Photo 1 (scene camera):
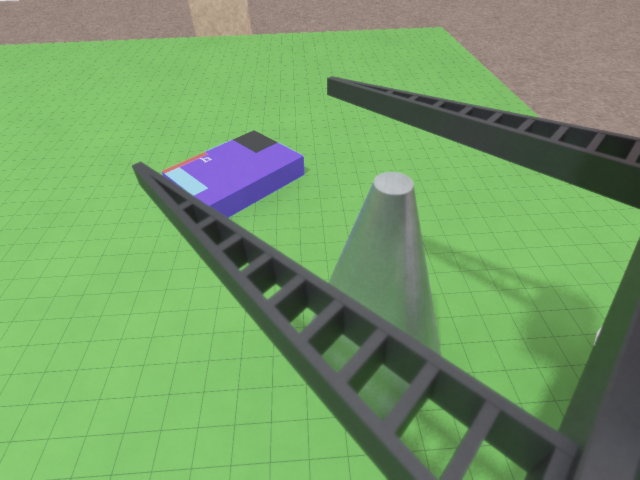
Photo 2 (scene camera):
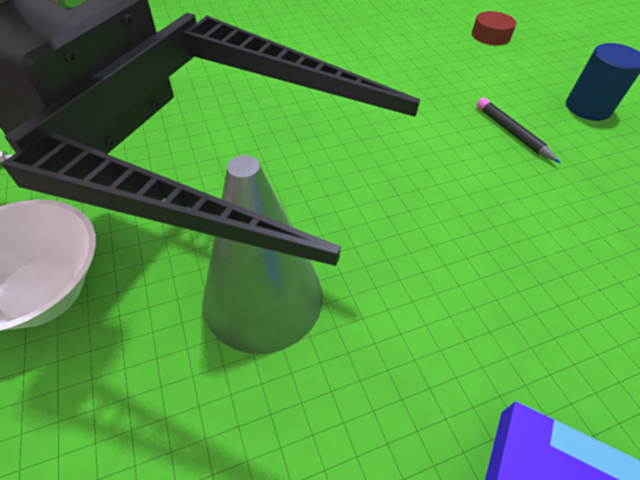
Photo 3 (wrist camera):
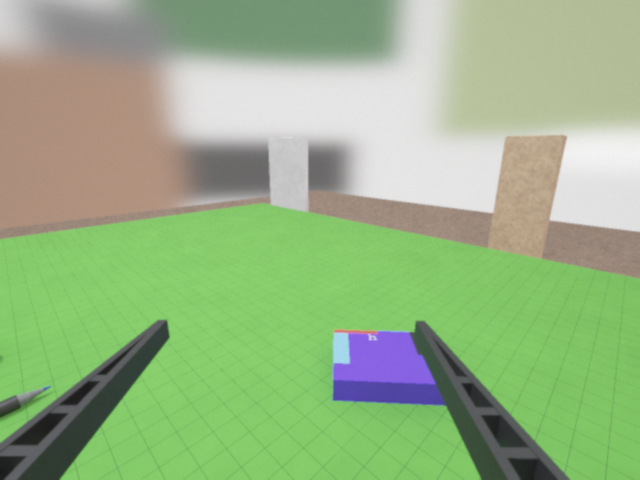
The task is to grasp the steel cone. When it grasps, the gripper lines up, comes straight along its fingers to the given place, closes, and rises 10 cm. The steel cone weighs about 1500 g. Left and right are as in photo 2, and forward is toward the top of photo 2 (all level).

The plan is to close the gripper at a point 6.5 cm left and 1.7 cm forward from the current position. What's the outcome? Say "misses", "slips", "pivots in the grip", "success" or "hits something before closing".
misses
